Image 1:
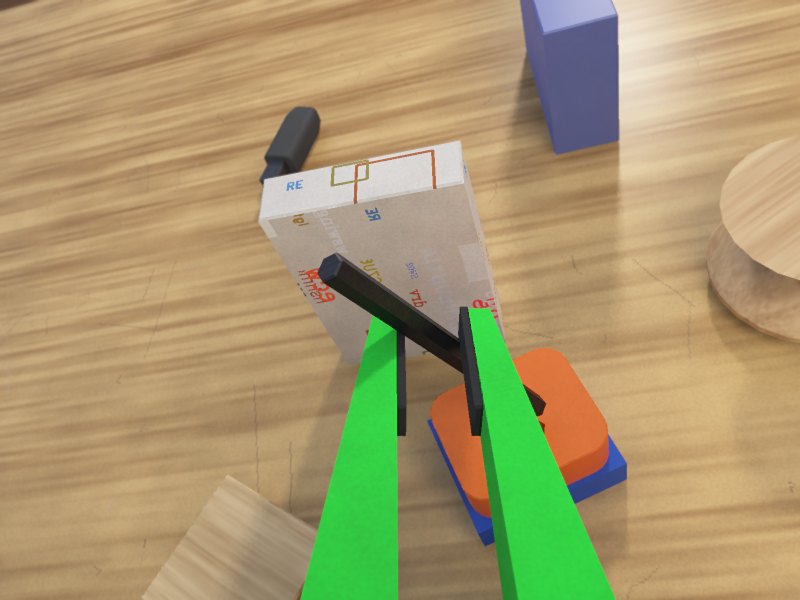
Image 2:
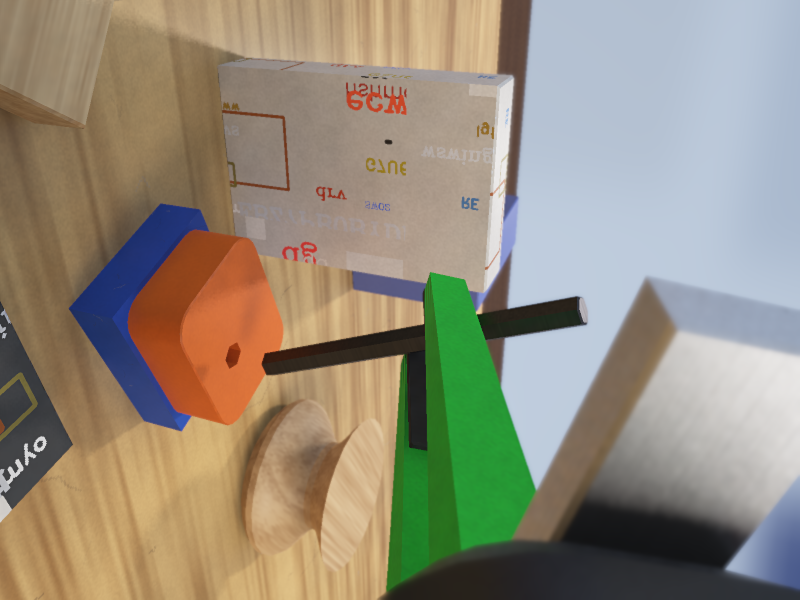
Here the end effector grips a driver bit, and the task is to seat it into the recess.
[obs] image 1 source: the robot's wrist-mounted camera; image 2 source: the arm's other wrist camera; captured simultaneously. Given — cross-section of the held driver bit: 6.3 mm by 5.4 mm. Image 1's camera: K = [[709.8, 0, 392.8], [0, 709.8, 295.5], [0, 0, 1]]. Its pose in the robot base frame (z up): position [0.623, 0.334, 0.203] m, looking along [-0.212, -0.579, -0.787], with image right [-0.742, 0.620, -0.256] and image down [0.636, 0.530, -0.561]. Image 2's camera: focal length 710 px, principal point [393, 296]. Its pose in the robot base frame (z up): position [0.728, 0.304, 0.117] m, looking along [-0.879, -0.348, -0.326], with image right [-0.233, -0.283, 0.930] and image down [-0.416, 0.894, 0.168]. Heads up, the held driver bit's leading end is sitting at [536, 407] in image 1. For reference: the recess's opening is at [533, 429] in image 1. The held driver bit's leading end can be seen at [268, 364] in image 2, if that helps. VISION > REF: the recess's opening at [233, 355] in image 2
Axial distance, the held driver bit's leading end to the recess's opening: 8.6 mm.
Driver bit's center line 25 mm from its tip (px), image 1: [484, 372]
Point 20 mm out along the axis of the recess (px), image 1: [524, 395]
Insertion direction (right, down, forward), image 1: [0.26, 0.56, 0.79]
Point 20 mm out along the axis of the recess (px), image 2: [305, 372]
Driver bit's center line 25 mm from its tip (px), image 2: [352, 350]
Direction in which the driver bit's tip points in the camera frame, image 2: [-0.84, 0.18, 0.51]
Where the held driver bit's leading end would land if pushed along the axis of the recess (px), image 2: [238, 357]
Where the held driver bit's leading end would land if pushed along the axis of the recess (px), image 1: [539, 421]

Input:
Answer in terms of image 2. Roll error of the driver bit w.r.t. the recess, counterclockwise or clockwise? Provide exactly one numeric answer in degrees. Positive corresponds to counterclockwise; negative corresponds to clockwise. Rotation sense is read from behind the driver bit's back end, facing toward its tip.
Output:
-20

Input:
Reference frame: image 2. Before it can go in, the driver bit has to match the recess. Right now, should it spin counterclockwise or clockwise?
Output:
counterclockwise

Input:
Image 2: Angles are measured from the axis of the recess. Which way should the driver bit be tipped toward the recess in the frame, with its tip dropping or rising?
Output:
rising

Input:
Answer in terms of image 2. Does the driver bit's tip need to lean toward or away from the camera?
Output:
It needs to lean toward the camera.

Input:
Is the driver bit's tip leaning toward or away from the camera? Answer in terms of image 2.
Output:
It's leaning away from the camera.

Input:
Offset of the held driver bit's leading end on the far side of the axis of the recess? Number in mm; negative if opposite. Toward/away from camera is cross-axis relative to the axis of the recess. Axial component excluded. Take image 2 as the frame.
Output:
+2.8

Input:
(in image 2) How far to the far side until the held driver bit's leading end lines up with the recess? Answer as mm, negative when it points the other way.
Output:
-2.8

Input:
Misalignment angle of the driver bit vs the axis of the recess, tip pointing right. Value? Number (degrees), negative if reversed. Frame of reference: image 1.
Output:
+23

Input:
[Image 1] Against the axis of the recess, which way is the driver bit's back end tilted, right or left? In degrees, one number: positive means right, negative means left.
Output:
-23
